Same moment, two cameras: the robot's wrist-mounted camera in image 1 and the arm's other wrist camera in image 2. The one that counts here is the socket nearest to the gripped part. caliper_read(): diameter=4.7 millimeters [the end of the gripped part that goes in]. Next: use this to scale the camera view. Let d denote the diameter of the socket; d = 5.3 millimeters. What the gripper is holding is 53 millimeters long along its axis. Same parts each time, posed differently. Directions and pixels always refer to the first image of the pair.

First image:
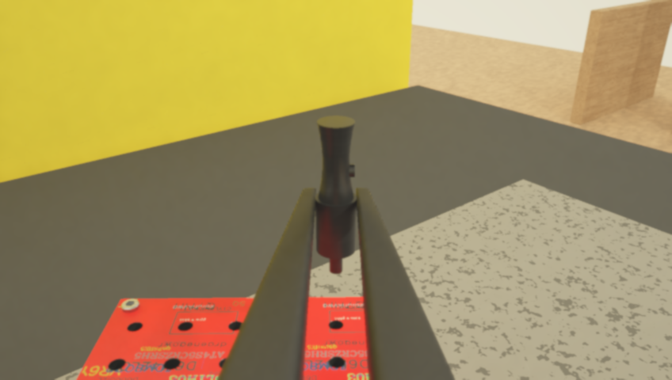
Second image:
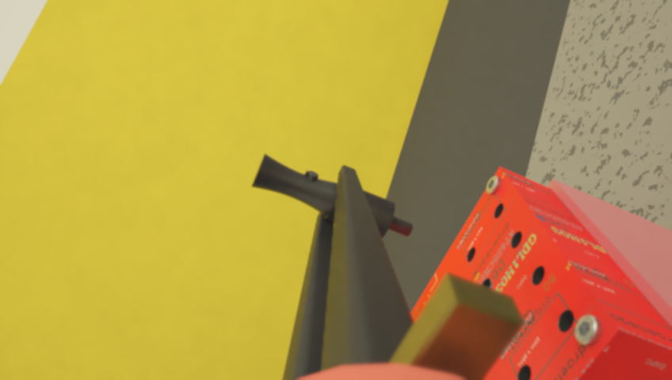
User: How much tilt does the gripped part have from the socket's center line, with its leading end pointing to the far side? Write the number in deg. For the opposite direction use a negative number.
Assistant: 0.0

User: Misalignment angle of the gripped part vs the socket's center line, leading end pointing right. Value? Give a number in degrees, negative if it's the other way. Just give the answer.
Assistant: 0.0

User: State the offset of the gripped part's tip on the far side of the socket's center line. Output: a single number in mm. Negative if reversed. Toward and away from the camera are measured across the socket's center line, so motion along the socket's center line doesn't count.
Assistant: 0

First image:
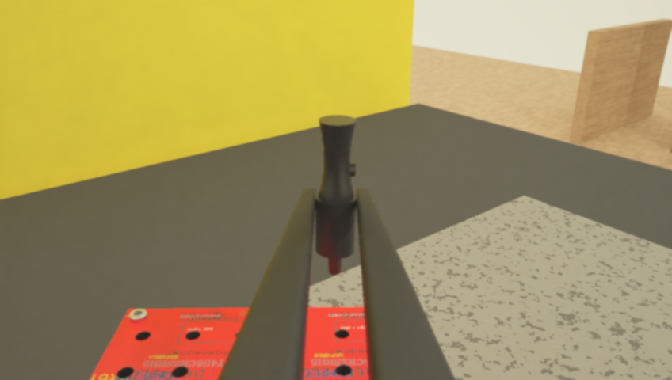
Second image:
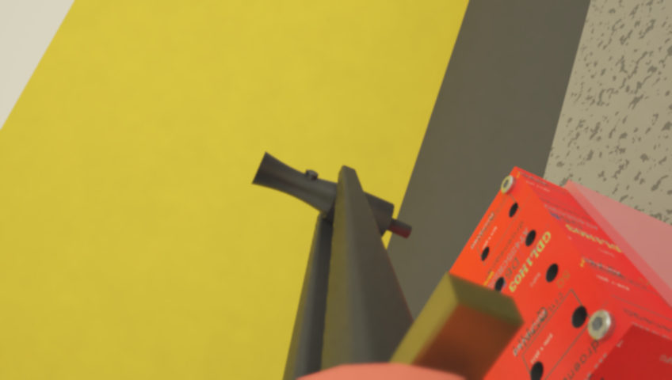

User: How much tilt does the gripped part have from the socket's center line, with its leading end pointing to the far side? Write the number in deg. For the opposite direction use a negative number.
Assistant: -0.1

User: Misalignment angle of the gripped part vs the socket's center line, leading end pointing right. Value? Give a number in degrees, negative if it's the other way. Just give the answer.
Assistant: -0.9

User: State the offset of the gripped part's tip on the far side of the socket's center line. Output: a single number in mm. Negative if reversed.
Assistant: -2

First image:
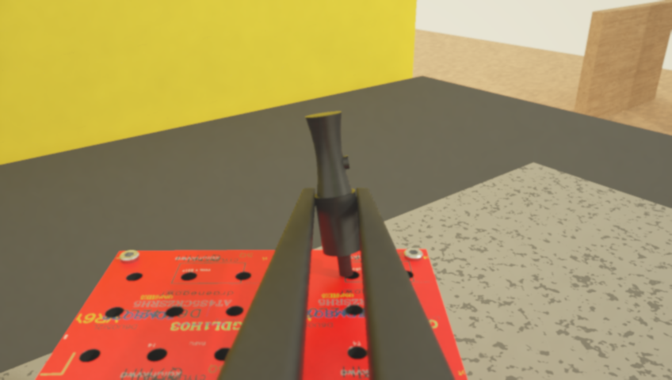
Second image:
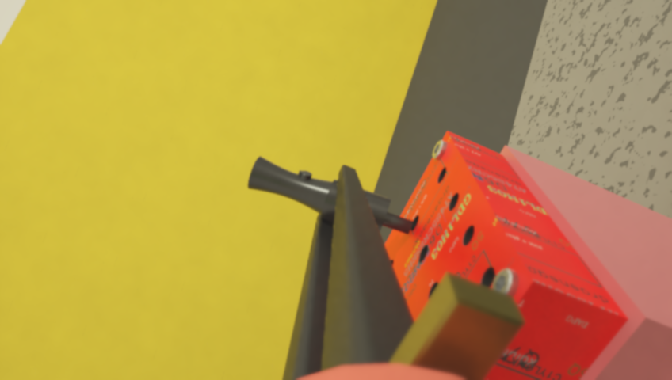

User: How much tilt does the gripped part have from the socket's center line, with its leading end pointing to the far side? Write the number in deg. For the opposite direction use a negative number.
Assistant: -11.8

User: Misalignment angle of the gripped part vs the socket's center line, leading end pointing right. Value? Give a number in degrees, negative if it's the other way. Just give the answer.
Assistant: 8.3

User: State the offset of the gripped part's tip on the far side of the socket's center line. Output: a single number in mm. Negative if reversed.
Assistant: -1

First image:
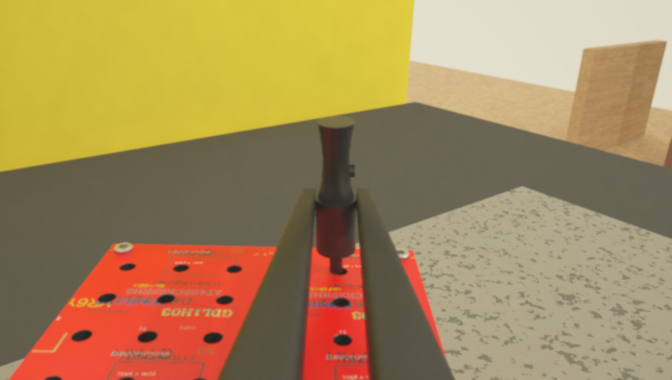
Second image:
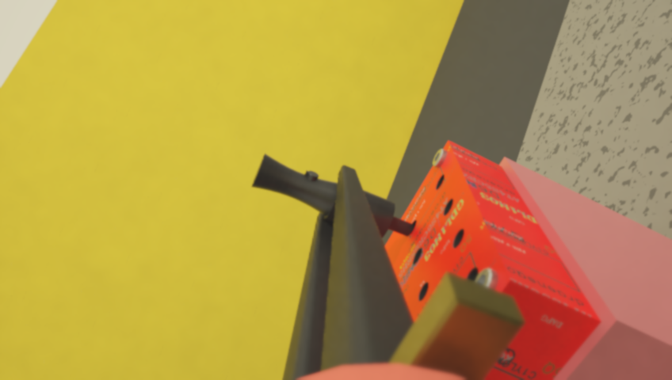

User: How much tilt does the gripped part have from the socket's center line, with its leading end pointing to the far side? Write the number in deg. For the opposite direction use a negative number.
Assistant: 3.6

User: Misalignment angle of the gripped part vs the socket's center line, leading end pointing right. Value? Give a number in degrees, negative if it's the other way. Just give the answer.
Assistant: 1.8

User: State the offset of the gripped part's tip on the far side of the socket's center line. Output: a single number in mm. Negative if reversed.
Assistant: 0

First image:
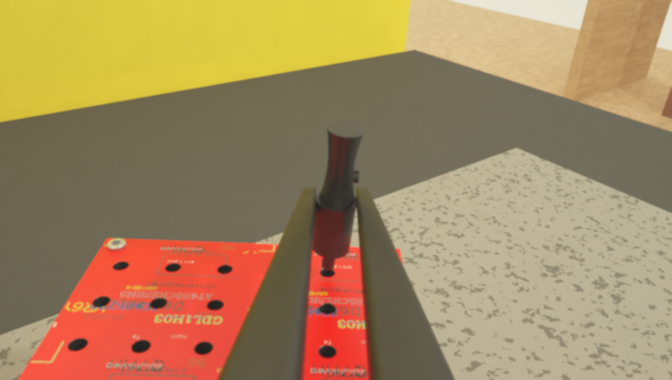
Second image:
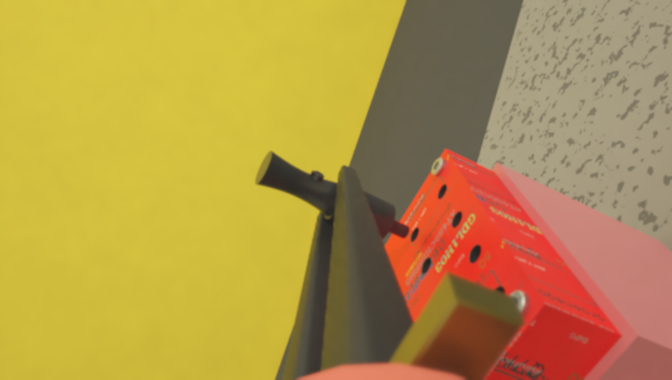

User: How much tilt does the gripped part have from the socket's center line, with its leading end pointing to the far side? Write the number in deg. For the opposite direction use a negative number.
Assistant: 3.6

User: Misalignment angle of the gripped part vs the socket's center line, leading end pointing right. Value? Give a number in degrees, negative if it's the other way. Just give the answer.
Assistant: -3.3

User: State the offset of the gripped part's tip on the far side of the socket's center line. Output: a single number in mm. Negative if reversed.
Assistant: -1
